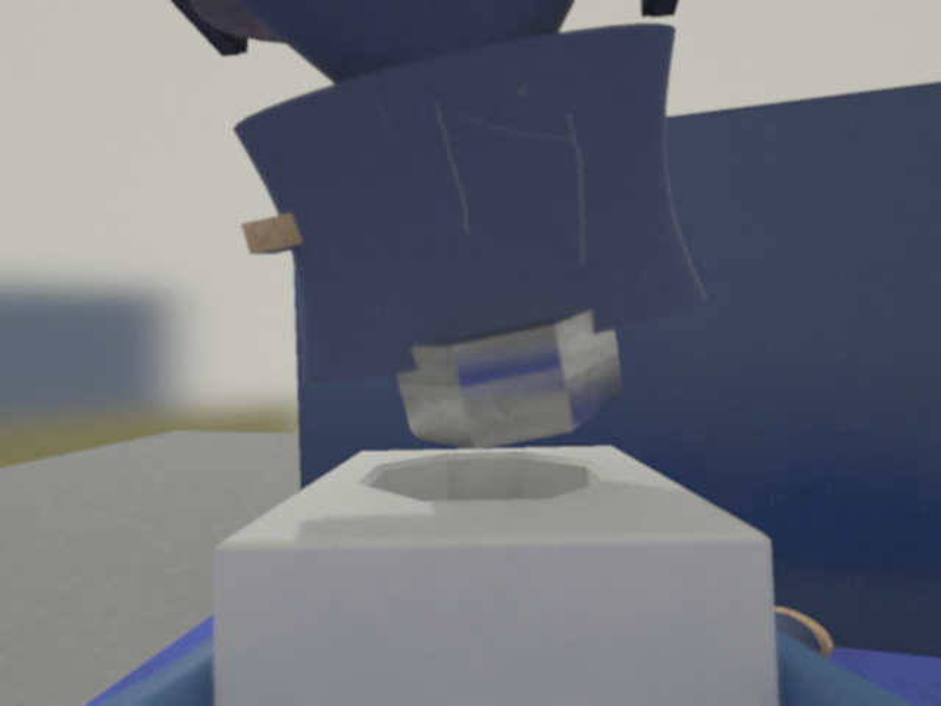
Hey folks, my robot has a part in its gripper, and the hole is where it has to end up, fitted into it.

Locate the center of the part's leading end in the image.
[514, 406]
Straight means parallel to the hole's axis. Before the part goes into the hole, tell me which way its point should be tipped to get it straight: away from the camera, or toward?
Toward
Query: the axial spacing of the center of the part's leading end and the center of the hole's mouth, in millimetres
10 mm
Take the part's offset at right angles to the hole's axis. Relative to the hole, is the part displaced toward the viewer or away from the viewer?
Toward the viewer
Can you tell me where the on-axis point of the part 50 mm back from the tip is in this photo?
[440, 33]
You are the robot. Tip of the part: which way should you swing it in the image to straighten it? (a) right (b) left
b
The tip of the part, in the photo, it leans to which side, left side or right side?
right
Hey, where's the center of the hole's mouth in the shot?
[484, 470]
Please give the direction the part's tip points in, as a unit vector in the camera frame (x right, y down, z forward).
[0.20, 0.96, 0.19]
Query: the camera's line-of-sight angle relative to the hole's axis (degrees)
79°
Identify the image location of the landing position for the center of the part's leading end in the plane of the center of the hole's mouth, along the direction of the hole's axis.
[516, 473]
